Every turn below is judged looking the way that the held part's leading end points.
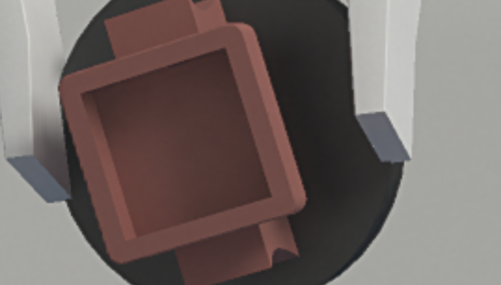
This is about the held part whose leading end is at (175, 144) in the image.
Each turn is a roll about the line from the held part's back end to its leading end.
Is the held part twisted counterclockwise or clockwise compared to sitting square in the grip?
Clockwise
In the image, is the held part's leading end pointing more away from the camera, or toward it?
Toward
